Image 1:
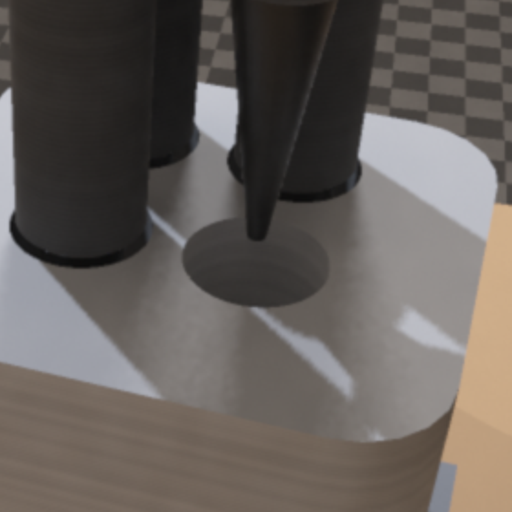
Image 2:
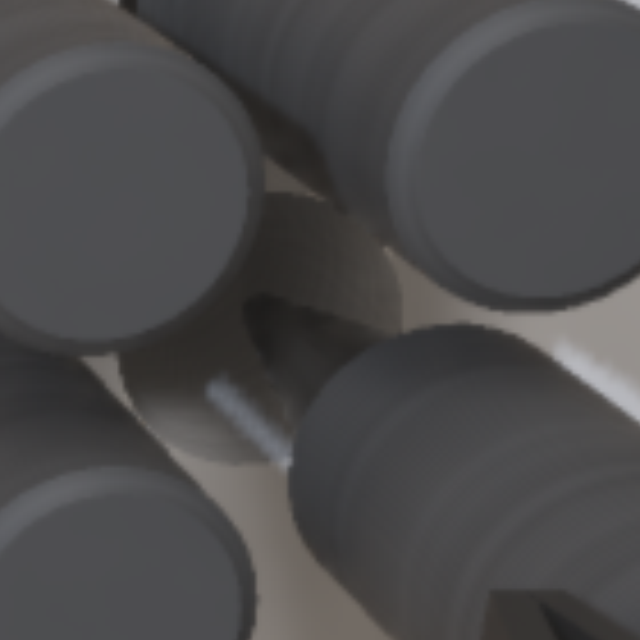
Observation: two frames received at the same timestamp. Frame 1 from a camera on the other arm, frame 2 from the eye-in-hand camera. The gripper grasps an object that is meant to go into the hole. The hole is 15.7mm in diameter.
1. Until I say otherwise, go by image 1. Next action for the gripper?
It's lined up and straight, so slide it straight in.
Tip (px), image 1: (256, 235)
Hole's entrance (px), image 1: (255, 260)
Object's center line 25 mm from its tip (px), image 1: (280, 20)
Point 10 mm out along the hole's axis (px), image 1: (264, 182)
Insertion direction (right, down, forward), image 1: [-0.03, 0.76, 0.65]
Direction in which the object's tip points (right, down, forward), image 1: [-0.03, 0.76, 0.65]
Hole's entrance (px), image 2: (259, 330)
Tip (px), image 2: (260, 311)
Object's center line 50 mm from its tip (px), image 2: (576, 587)
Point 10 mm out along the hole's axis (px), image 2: (310, 376)
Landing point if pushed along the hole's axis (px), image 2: (250, 302)
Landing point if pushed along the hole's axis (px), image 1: (254, 250)
